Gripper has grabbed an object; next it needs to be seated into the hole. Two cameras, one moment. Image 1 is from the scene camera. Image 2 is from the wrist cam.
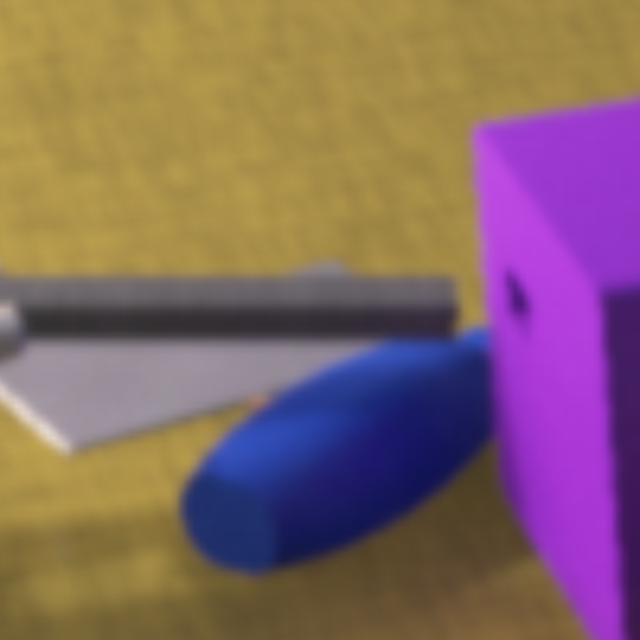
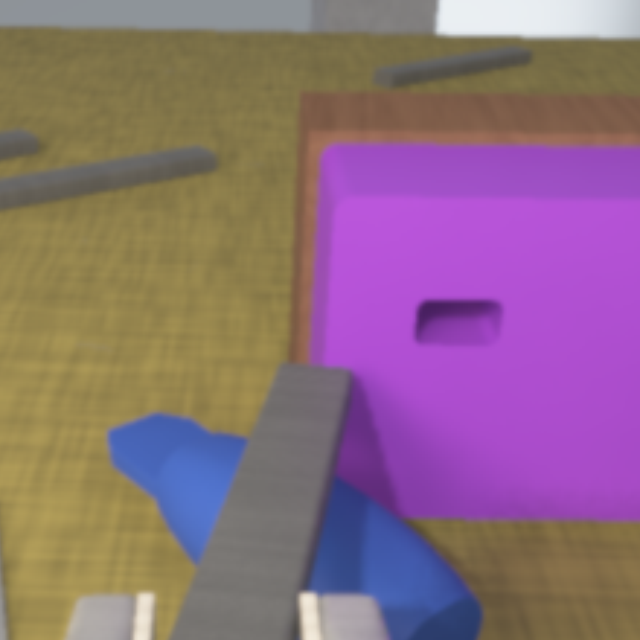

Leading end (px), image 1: [457, 309]
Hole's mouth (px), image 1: [519, 305]
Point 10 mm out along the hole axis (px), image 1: [446, 317]
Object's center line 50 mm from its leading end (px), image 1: [90, 309]
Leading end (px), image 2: [315, 383]
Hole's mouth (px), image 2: [458, 322]
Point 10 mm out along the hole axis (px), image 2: [471, 353]
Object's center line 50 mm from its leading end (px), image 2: [260, 558]
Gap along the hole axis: 3.9 mm
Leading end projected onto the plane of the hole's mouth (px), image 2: [313, 371]
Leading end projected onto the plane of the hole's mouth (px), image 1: [484, 304]
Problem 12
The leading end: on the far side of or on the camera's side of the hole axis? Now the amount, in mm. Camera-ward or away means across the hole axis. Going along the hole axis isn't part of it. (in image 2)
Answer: Far side, 1.5 mm
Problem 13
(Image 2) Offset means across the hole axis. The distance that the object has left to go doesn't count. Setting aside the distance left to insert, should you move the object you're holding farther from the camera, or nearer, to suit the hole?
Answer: Nearer
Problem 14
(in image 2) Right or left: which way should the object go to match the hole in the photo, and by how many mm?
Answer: Right, 22.9 mm
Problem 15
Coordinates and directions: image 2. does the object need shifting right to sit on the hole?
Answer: yes
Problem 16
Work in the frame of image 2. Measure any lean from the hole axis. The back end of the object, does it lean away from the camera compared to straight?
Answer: No
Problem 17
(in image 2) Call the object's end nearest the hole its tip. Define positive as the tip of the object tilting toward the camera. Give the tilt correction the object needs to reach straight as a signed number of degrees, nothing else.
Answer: 8.8
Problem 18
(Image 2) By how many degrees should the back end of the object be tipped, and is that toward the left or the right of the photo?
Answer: 8.8°, toward the right.
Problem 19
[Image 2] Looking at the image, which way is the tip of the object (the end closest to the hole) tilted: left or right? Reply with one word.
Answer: right
